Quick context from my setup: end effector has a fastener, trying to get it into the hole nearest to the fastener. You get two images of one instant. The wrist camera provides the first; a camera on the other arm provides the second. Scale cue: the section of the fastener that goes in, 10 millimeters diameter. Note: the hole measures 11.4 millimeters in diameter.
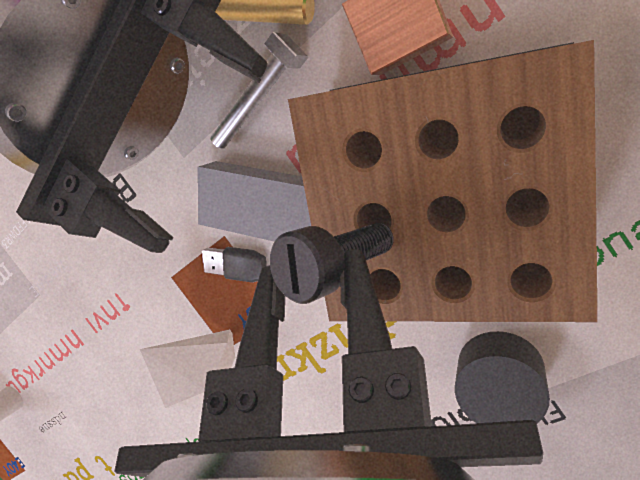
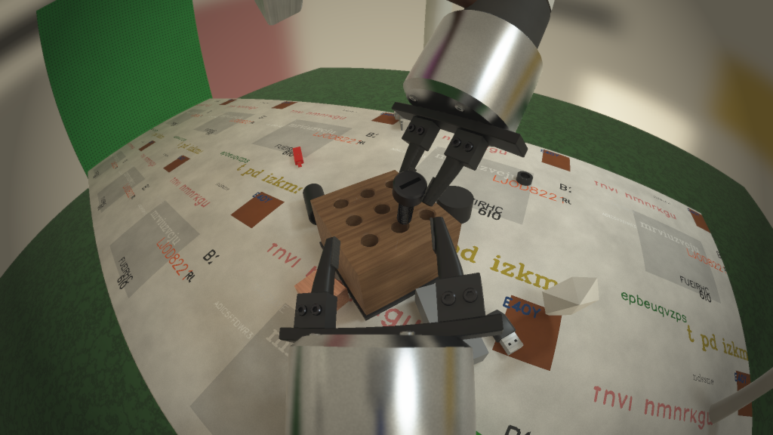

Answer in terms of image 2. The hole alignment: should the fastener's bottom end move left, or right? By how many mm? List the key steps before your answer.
Leading end at (404,218), hole at (399,226)
Gap along the axis ≈ 2.4 mm
Pushed straight in, it lands at (404,221)
Its miss has a component of 4.5 px right
Scale that way ≈ 1.5 px/mm
Offset = 4.5 / 1.5 = 3.0 mm
Answer: left, 3.0 mm

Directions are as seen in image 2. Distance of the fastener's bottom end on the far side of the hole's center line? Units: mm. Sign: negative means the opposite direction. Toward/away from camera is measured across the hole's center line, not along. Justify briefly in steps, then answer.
Image 2: leading end at (404,218), hole at (399,226)
Image 1: leading end at (381,237), hole at (373,220)
Let g be the gap along the axis, d the offset away from image 2's camera, and s the offset to the right in image 2
s ≈ 3.0 mm
In image 2 it looks 4.9 mm out along the axis: 0.74 g + 0.68 d - 0.01 s = 4.9
In image 1 it looks 5.3 mm across the axis (right is positive): 0.97 d + 0.22 s = 5.3
Solving: g = 2.3 mm, d = 4.8 mm
Answer: 4.8

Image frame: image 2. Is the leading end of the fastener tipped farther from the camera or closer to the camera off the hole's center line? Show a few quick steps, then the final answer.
If it were straight, the fastener would be seen about 49° from end-on
It's seen about 29° from end-on
Its rear end leans 49 - 29 = 20° closer to the camera, so its leading end points farther from the camera
Answer: farther
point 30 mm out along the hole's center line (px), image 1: (346,252)
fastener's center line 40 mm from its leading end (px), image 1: (294,268)
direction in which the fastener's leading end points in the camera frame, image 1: [0.65, -0.20, 0.74]
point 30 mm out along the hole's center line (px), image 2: (399,188)
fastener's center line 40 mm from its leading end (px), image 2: (410,183)
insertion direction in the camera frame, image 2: [0.04, 0.76, 0.65]
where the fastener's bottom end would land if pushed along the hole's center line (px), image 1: (382,235)
